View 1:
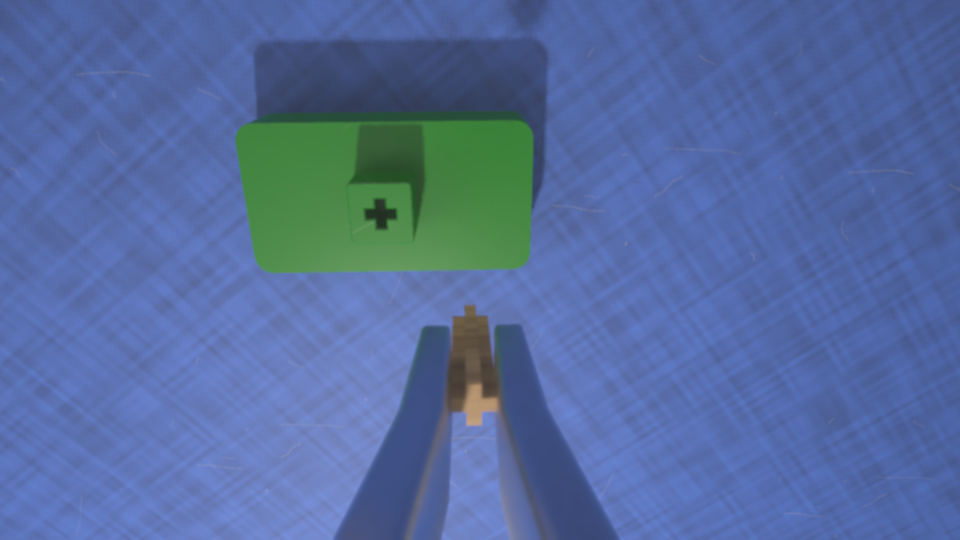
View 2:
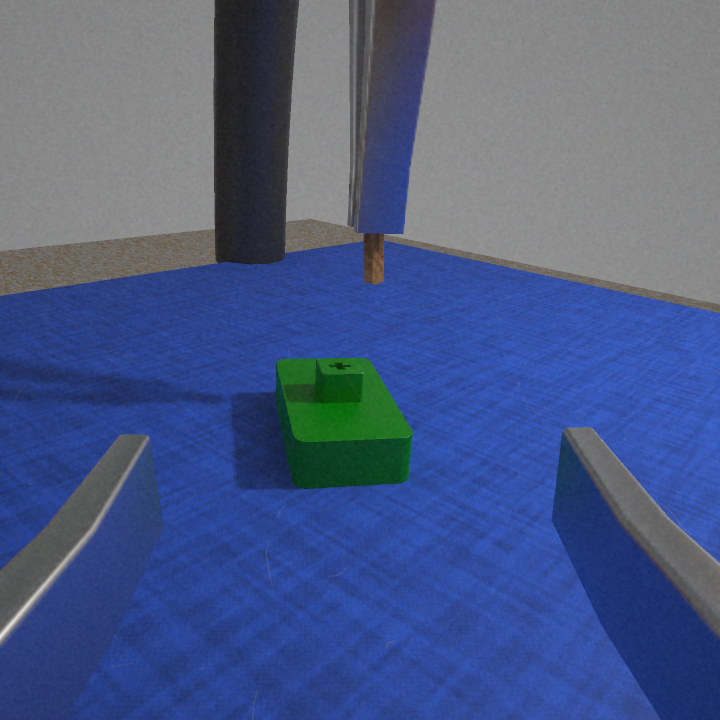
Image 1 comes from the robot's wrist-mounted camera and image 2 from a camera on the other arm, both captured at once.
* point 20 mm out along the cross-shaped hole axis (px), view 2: [341, 323]
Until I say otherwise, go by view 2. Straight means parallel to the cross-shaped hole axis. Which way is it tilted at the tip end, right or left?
right
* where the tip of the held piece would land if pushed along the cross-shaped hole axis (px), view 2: [369, 345]
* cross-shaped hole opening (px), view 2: [339, 365]
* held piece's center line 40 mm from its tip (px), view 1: [473, 403]
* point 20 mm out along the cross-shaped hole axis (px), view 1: [370, 236]
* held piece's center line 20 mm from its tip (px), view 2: [373, 240]
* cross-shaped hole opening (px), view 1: [380, 214]
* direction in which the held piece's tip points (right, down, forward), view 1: [-0.03, -0.33, 0.94]
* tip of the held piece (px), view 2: [373, 281]
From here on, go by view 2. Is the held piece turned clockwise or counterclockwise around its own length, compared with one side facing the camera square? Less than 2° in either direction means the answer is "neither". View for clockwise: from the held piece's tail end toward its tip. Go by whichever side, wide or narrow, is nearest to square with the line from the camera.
counterclockwise
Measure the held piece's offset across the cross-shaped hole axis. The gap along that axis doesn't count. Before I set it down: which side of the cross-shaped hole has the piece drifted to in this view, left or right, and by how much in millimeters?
Right, 14 millimeters
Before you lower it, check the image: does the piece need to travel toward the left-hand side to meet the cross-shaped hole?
Yes
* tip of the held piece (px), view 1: [470, 321]
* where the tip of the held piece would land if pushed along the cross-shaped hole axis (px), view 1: [469, 272]
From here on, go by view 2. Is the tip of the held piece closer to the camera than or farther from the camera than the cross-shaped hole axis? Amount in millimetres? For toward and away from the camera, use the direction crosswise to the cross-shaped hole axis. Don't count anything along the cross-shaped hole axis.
farther, 30 mm
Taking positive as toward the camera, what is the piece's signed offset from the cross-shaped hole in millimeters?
-30 mm
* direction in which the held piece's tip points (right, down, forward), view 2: [0.00, 0.93, 0.37]
